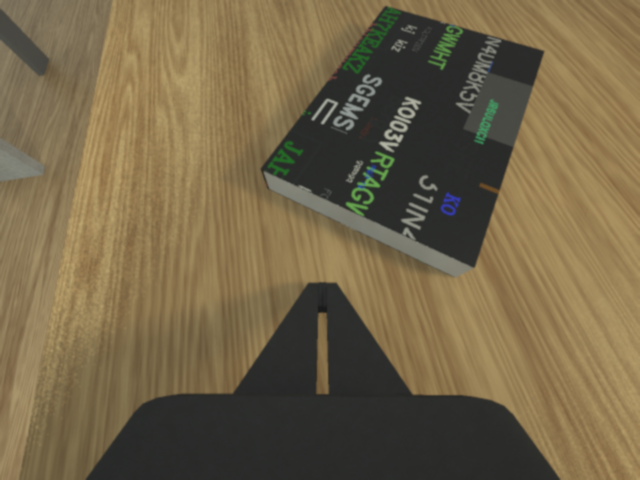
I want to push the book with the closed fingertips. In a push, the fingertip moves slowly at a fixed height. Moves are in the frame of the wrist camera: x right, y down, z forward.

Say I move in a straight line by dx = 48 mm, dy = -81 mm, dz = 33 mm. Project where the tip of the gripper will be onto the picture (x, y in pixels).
[390, 161]

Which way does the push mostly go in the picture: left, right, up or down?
up

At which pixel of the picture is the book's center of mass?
[413, 116]

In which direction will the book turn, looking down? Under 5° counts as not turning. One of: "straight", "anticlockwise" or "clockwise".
straight
